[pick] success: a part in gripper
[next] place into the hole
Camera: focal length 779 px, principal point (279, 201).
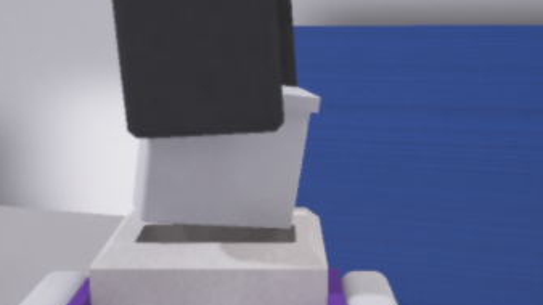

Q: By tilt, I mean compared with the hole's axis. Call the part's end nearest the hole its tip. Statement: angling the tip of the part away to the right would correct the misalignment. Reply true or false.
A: true
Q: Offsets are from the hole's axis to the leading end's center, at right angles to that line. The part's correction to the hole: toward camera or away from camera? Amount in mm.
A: Toward camera, 2 mm.
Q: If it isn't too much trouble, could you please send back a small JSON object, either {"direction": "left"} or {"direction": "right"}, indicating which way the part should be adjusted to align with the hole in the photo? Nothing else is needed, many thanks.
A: {"direction": "right"}
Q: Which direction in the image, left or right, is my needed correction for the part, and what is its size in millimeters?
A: Right, 1 mm
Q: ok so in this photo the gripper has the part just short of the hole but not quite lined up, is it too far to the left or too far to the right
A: too far to the left
